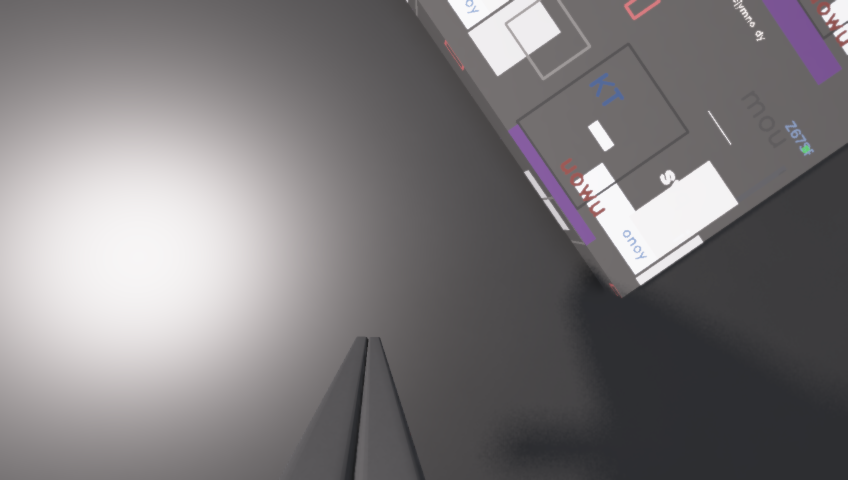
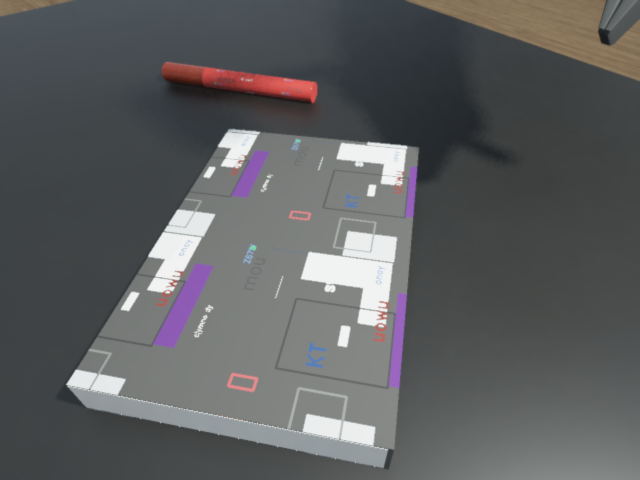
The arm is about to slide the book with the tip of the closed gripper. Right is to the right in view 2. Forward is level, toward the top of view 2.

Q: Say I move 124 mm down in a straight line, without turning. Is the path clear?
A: No.
